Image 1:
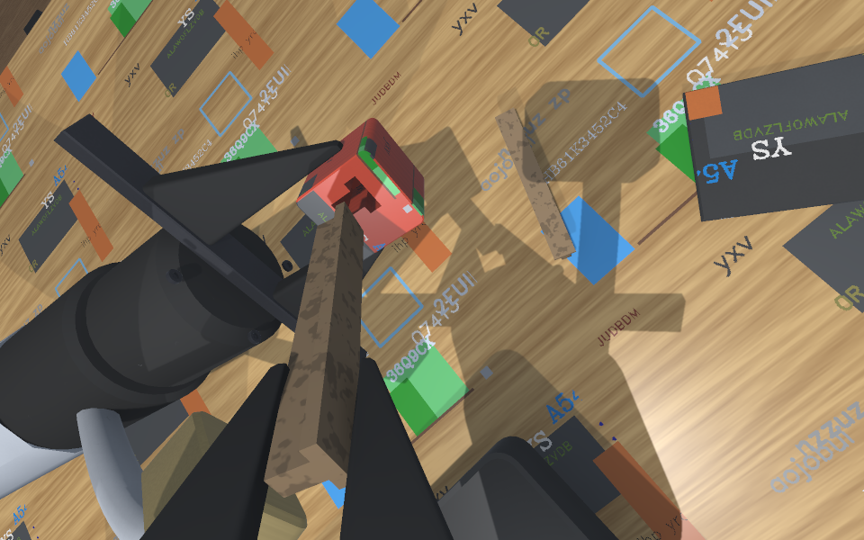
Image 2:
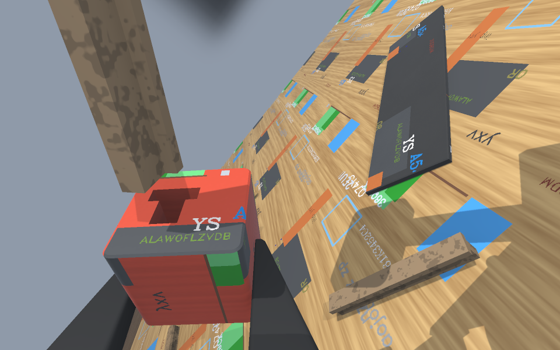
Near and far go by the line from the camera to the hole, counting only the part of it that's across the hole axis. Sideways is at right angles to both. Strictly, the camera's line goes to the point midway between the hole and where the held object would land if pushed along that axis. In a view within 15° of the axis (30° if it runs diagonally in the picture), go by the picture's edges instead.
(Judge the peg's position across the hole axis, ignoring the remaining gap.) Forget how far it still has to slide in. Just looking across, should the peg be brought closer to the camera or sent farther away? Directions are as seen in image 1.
closer
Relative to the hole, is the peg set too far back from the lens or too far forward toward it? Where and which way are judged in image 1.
Too far back from the lens, 2.3 mm.
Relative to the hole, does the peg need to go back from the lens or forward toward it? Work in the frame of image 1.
Forward toward the lens, 2.3 mm.
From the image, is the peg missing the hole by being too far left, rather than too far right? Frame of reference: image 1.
Yes
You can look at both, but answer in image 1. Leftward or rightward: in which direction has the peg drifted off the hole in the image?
Leftward
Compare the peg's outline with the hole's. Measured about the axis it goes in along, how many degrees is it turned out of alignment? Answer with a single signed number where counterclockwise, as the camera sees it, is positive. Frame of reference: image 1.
-11 degrees
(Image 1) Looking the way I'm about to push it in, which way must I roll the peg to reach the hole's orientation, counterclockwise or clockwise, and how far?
Counterclockwise, 11°.
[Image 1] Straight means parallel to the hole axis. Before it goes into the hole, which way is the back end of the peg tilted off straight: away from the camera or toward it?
The back end is tilted 6° toward the camera.
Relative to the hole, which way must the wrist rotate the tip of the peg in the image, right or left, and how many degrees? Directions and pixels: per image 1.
Right, 4 degrees
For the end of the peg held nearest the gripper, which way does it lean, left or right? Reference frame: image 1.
right
